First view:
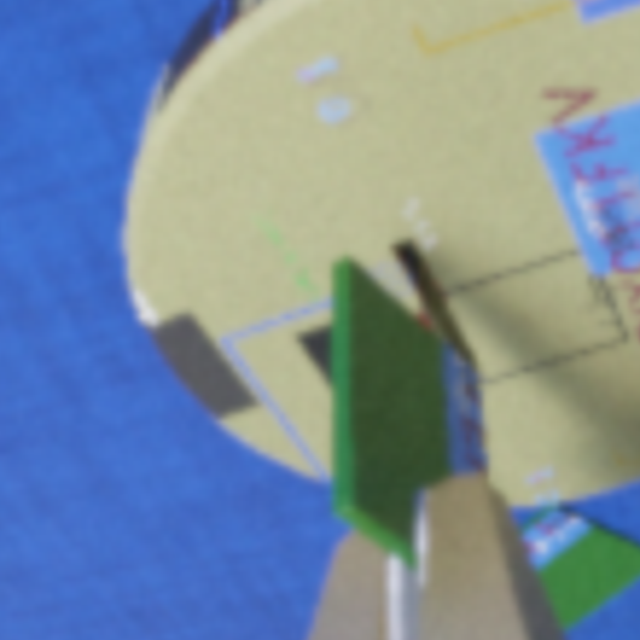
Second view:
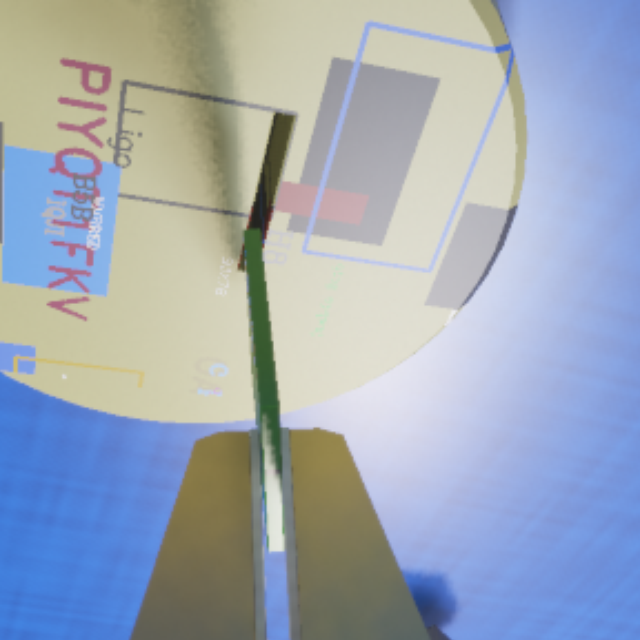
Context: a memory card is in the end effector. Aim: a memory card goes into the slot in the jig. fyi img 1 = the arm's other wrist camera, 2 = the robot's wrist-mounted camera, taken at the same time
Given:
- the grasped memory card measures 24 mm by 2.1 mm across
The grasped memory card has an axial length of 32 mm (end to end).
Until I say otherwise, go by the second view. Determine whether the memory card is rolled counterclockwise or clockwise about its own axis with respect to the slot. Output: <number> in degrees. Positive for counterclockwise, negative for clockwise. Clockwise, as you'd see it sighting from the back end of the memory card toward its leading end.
13

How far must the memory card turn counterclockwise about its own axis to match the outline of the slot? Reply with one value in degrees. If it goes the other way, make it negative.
-13

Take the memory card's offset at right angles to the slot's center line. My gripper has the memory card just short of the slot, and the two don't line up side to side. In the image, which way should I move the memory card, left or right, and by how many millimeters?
Right, 2 mm

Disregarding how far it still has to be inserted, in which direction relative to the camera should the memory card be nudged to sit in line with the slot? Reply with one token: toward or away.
toward

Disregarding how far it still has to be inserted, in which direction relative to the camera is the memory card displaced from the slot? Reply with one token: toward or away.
away

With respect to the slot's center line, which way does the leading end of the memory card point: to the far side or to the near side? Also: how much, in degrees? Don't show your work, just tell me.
Far side, 3°

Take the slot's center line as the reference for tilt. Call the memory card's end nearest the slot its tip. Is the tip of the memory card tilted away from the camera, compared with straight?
Yes
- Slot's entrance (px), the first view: x=441, y=315
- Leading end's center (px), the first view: x=409, y=319
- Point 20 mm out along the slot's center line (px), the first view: x=449, y=440
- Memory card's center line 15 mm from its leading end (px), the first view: x=415, y=427
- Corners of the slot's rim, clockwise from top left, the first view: x=390, y=246, x=411, y=239, x=487, y=379, x=469, y=384
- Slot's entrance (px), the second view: x=264, y=198
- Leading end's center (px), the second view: x=255, y=306
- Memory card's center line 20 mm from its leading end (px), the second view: x=266, y=411
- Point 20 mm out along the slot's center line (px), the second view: x=271, y=301
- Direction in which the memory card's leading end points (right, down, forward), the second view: [-0.11, -0.76, 0.64]
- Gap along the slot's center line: 10 mm
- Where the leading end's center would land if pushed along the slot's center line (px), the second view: x=253, y=256
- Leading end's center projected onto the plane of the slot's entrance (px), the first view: x=407, y=260

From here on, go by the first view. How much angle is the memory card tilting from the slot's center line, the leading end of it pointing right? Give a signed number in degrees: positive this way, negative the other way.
0
